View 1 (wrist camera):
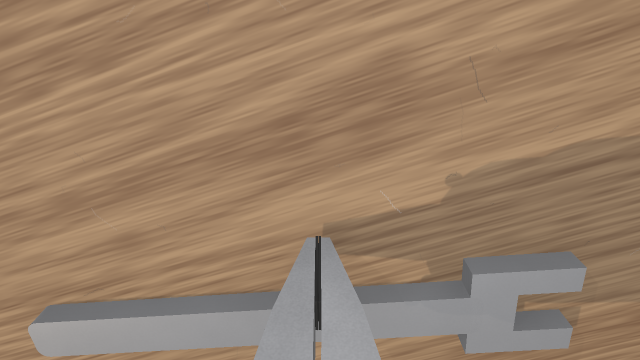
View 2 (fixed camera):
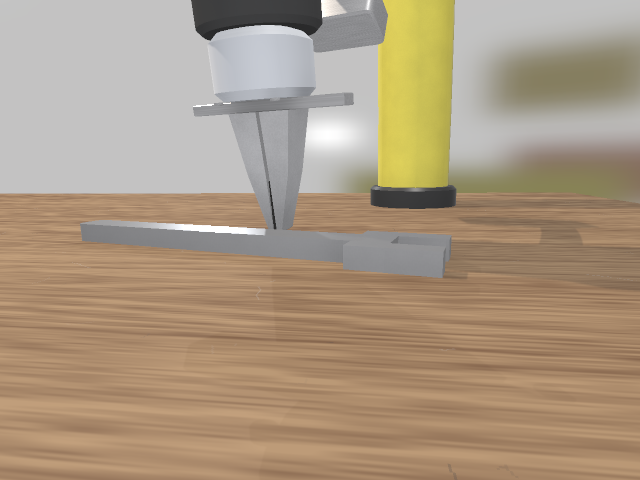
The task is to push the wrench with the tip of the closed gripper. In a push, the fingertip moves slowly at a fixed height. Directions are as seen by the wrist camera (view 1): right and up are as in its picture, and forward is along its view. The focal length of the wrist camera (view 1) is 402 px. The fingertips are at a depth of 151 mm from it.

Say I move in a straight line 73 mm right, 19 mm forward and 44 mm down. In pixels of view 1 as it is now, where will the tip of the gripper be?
(491, 345)

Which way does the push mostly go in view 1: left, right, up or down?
right

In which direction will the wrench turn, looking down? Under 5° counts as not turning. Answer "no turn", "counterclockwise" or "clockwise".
clockwise
